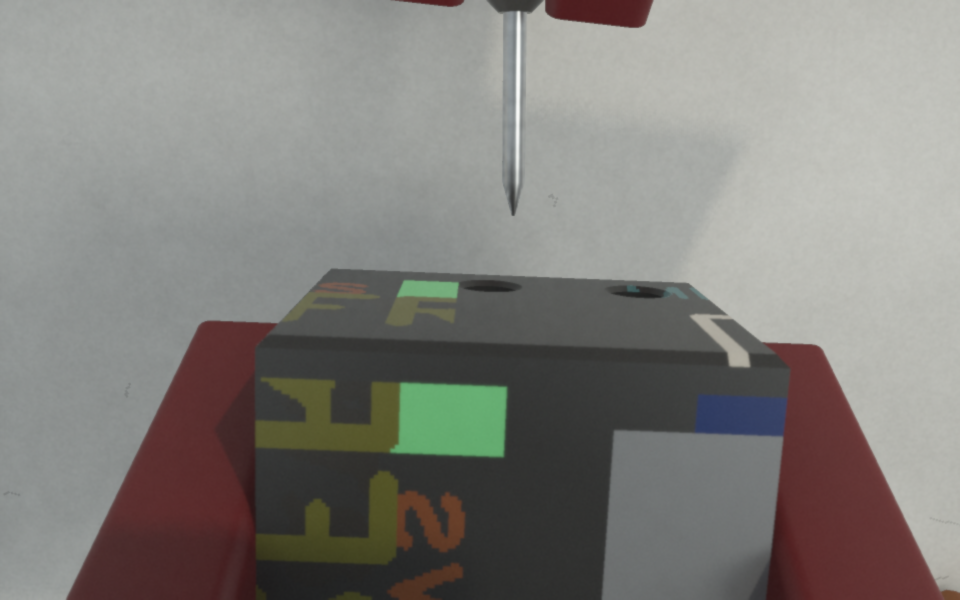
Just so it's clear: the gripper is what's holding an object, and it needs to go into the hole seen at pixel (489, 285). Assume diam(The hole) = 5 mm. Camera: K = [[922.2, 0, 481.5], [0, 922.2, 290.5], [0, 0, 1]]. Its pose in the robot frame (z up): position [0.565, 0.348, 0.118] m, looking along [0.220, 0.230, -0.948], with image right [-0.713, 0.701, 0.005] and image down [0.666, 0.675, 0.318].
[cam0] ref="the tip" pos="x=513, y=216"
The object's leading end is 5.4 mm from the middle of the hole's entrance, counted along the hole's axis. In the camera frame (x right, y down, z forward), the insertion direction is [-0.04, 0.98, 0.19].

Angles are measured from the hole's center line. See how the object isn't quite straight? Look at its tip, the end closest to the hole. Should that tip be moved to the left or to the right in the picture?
Left
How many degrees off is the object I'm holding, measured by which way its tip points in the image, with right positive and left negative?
2°
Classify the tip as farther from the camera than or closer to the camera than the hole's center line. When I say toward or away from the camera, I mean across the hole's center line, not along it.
Farther
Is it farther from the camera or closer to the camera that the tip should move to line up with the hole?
Closer
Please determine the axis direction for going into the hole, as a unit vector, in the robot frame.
[0.72, 0.68, 0.13]
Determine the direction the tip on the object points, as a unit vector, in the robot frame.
[0.70, 0.70, 0.13]
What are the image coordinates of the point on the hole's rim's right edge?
x=517, y=287
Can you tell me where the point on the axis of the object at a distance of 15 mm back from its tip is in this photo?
x=514, y=60
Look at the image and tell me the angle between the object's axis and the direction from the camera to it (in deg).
84°
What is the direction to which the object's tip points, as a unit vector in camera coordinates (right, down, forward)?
[0.00, 0.98, 0.19]
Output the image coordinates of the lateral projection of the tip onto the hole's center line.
x=492, y=226
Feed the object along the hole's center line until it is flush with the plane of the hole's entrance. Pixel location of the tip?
x=510, y=269
